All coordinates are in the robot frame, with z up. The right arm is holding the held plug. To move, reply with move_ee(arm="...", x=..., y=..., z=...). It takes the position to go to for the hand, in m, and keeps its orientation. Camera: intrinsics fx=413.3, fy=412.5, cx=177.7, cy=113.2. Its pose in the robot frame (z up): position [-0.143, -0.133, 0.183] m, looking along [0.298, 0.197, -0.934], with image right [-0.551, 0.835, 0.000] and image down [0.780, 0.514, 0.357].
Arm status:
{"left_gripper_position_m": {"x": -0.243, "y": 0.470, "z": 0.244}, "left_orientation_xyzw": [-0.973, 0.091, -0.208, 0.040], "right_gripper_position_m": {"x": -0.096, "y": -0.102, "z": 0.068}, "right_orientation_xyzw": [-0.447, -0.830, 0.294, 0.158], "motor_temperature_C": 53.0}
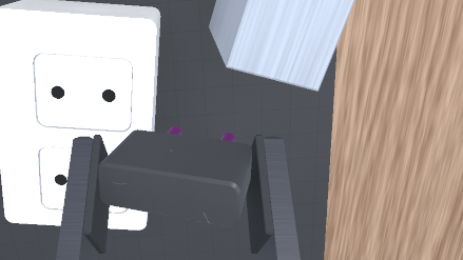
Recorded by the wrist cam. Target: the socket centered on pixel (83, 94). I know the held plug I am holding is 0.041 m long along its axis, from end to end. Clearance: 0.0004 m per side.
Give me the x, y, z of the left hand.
{"x": -0.243, "y": 0.470, "z": 0.244}
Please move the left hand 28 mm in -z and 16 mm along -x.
move_ee(arm="left", x=-0.259, y=0.470, z=0.216)
